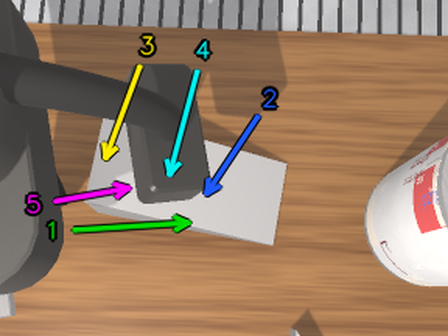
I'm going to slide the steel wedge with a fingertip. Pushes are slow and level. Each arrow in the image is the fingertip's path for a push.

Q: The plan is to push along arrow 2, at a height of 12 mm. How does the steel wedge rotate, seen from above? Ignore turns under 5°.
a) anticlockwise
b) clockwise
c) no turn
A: b
